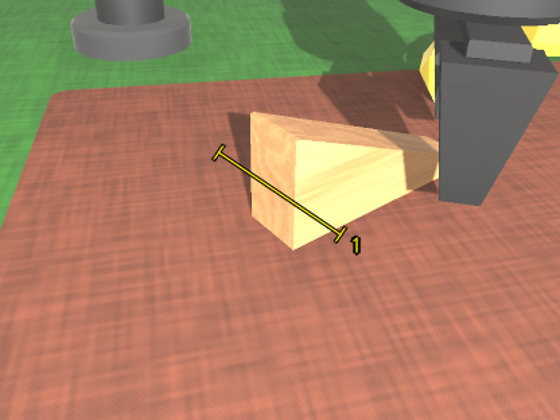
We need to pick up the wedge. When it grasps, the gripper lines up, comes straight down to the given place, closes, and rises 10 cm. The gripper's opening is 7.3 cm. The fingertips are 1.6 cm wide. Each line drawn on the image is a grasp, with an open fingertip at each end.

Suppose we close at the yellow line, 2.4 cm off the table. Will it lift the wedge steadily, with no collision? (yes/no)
yes
